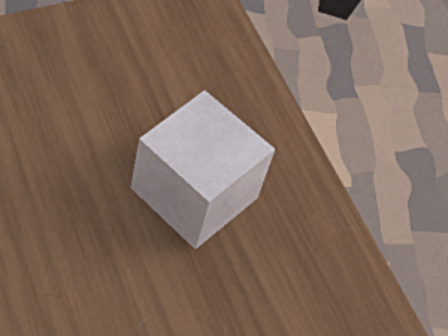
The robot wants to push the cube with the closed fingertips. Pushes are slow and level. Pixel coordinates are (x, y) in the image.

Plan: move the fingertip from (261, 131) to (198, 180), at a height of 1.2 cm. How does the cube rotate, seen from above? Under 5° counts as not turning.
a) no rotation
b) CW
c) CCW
a
